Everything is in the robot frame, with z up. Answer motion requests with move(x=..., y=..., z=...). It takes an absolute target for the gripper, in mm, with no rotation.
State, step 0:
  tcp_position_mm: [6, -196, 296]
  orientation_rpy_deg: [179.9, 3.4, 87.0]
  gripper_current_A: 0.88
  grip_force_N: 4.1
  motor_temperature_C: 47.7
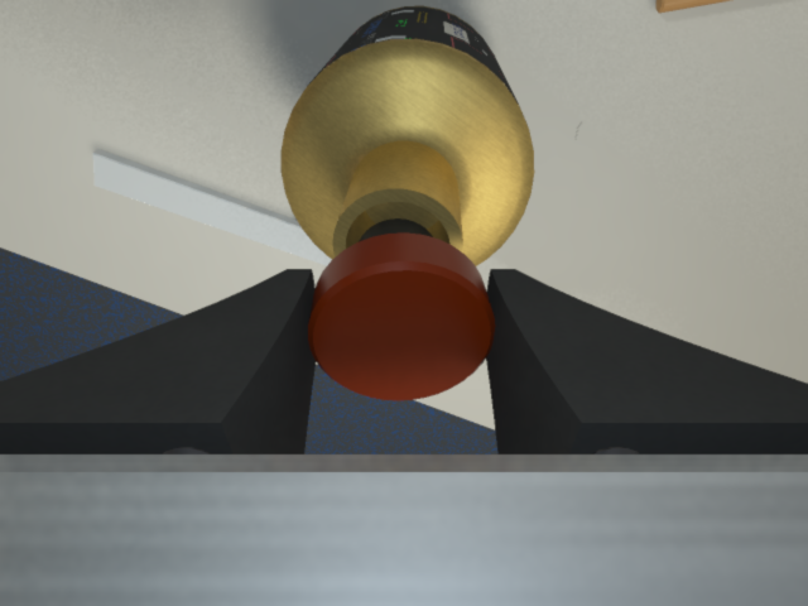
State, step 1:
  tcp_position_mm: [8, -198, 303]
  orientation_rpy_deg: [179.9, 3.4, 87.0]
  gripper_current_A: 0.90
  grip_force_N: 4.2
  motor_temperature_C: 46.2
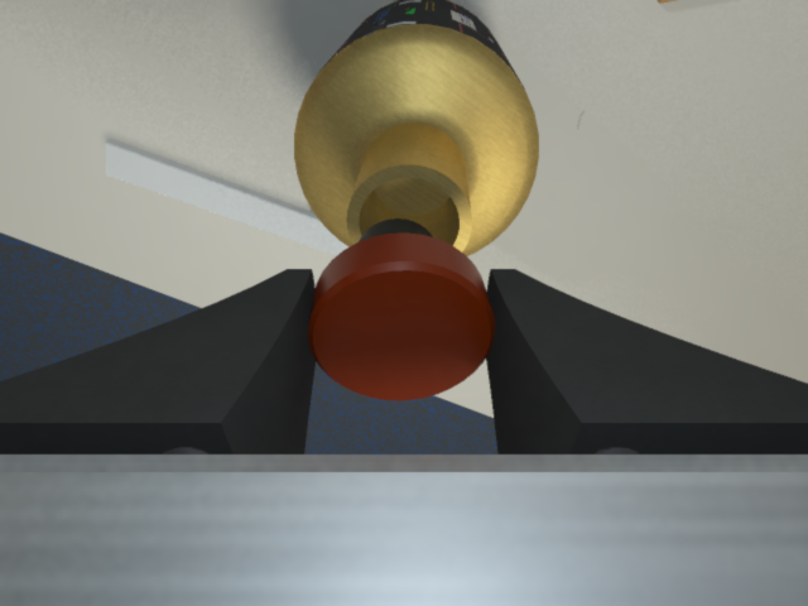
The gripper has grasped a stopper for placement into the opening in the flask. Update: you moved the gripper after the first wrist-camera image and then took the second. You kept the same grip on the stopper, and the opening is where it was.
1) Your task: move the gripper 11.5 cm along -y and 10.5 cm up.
move(x=8, y=-313, z=408)

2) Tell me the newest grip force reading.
4.2 N
